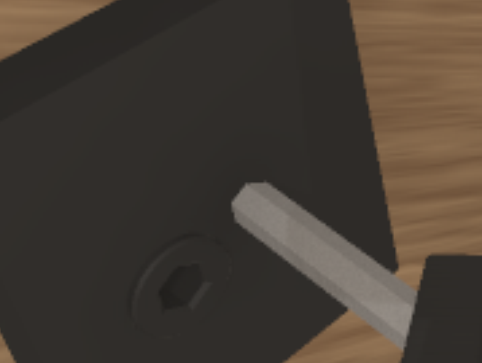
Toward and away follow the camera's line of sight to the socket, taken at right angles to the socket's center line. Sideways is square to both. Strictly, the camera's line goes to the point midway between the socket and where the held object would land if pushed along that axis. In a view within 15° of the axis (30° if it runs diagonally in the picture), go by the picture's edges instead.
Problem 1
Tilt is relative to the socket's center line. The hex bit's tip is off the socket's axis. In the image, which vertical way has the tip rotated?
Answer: Up
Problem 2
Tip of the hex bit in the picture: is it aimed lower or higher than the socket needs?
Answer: higher
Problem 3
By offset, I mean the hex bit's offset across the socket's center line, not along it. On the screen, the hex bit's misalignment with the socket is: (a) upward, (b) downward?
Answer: (a) upward
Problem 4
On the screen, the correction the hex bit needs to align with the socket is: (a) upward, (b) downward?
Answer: (b) downward
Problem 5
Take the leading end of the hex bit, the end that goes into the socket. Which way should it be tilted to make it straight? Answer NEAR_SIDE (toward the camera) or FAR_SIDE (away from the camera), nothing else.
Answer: NEAR_SIDE
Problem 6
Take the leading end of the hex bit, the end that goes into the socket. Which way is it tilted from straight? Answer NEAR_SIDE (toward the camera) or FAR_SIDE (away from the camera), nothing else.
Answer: FAR_SIDE
